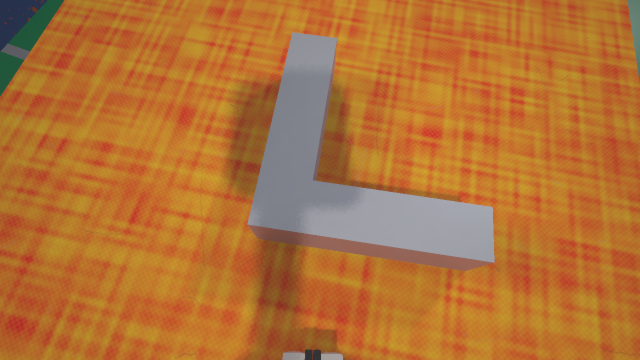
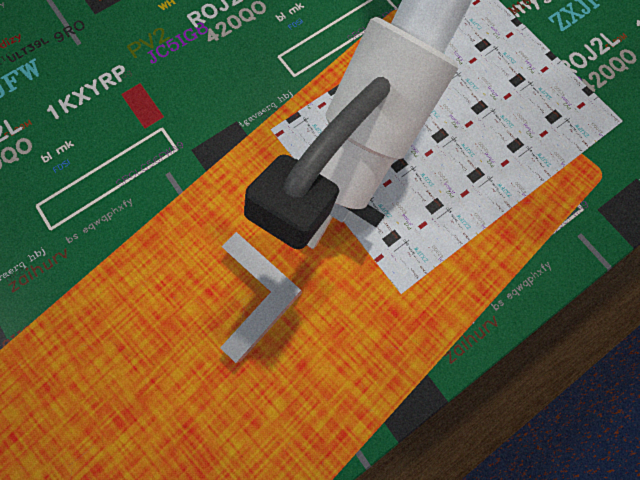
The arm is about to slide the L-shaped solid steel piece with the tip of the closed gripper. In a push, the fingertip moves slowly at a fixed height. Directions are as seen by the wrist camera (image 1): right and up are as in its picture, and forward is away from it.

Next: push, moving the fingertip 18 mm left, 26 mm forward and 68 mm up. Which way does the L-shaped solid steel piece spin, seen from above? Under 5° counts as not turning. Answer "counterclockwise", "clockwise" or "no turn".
clockwise

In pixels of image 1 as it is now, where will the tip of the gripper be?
[267, 149]

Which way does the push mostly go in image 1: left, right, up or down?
up

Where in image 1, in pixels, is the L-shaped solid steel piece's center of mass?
[336, 172]
